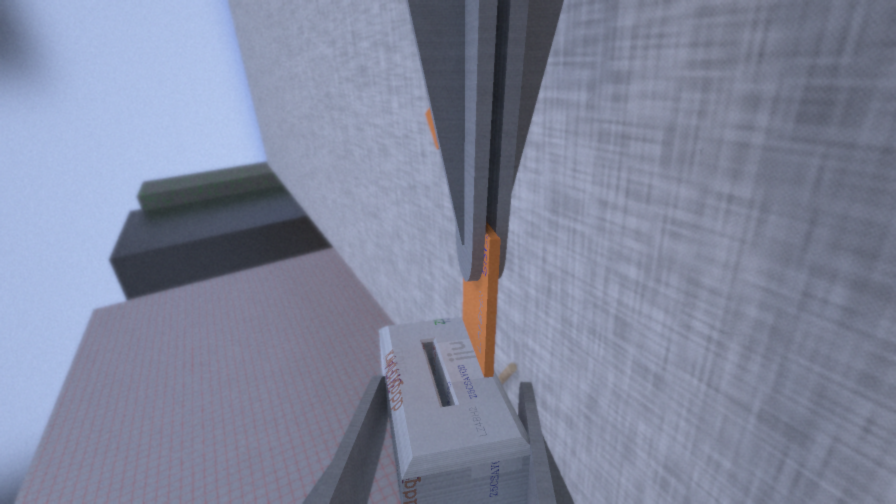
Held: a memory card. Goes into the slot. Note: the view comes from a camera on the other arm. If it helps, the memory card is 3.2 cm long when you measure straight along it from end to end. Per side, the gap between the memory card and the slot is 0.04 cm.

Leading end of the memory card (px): (476, 345)
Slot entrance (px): (437, 368)
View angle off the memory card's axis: 55°
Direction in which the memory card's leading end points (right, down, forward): [0.00, 0.92, 0.39]
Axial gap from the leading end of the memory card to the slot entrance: 0.0054 m
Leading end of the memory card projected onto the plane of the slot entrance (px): (475, 364)
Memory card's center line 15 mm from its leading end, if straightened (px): (478, 290)
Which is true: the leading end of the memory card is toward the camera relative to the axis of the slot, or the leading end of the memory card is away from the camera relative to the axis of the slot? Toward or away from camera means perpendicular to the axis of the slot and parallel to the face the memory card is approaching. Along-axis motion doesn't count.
Away
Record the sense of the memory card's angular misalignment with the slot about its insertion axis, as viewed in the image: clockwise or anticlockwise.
clockwise
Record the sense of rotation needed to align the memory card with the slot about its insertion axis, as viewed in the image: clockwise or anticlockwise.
anticlockwise
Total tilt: 0°
